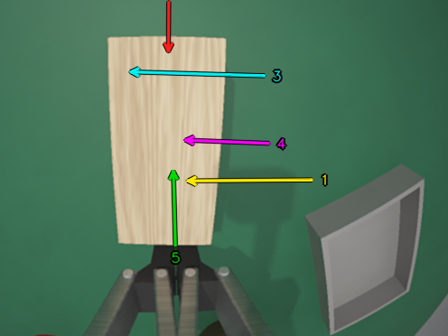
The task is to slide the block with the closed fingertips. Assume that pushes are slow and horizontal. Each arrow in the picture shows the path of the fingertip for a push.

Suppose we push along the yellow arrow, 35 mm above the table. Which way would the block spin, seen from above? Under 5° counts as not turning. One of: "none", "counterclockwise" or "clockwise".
clockwise
